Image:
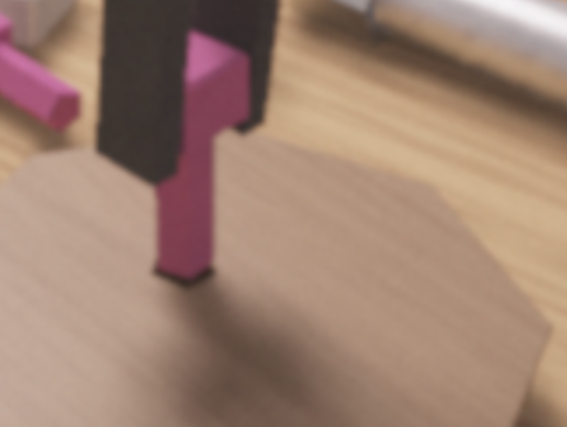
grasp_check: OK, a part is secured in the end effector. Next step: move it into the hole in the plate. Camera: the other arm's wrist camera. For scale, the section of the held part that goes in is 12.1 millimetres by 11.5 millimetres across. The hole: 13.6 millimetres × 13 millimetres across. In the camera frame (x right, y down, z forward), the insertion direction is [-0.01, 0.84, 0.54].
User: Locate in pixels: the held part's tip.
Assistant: (184,260)

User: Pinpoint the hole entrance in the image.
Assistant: (183,265)

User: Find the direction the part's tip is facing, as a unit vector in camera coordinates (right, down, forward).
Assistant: [0.04, 0.85, 0.53]

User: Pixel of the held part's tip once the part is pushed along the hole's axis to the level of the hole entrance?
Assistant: (184,266)

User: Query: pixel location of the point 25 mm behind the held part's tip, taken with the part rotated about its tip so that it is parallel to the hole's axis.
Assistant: (189,158)

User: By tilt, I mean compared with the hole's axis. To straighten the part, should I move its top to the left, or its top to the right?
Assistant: Top to the right

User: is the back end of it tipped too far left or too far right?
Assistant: left
